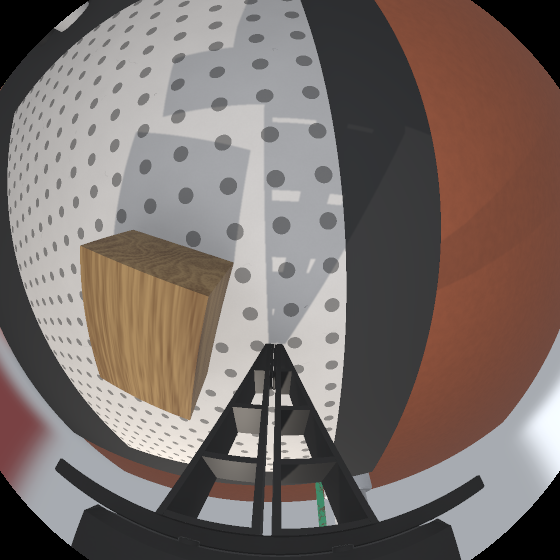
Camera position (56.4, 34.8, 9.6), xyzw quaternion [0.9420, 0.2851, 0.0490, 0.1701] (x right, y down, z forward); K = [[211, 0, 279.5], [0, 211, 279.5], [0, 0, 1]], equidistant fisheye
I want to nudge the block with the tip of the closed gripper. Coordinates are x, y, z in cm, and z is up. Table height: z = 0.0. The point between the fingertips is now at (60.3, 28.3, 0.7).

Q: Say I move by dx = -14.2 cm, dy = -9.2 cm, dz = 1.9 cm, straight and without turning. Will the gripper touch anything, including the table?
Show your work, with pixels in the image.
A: Path of the gripper's tip: (273, 353) to (56, 337)
Height above the table: 0.7 cm to 2.6 cm
After 2.1 cm, a finger hits the block at (194, 379).
Answer: Yes.
